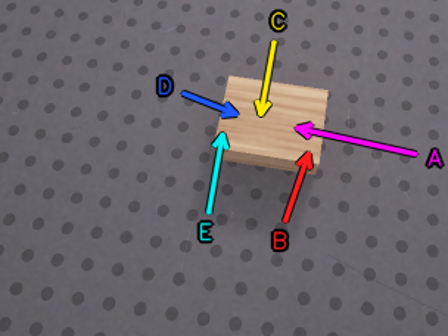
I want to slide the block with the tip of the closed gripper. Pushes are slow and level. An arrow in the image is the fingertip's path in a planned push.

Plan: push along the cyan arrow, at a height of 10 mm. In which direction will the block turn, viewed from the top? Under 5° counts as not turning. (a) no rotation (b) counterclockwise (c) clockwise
c
